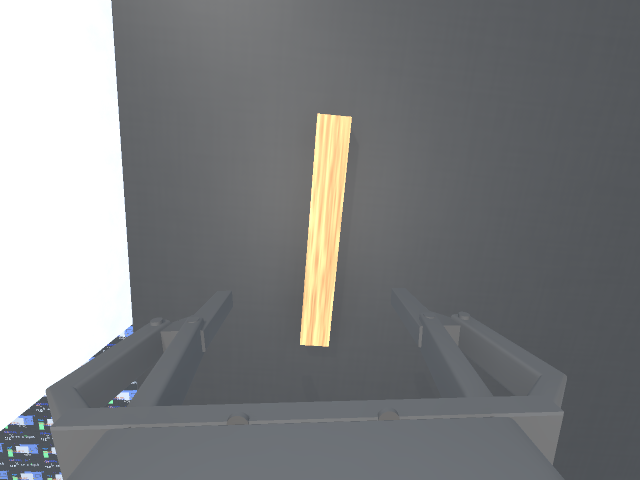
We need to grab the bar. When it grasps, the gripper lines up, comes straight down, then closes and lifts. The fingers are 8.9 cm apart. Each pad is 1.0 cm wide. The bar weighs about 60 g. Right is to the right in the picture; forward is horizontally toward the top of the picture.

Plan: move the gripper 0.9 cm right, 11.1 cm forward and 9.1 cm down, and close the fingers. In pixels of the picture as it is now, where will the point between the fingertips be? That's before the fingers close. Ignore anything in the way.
(323, 119)

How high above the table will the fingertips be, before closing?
0.9 cm

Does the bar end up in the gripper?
Yes

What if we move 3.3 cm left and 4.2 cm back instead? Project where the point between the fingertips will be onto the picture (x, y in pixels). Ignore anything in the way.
(257, 364)

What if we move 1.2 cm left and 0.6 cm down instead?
(292, 293)

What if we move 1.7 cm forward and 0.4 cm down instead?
(312, 266)

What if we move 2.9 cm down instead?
(312, 279)
